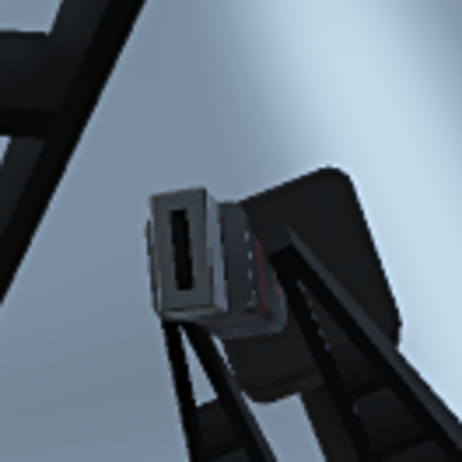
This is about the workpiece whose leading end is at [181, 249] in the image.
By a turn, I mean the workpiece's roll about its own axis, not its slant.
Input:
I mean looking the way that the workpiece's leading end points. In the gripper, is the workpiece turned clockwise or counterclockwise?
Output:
counterclockwise
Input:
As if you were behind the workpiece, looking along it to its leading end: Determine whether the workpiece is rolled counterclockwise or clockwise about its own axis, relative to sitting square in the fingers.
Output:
counterclockwise
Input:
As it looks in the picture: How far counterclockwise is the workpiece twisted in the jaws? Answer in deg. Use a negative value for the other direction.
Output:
-17.1
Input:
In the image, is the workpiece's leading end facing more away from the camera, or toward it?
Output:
toward
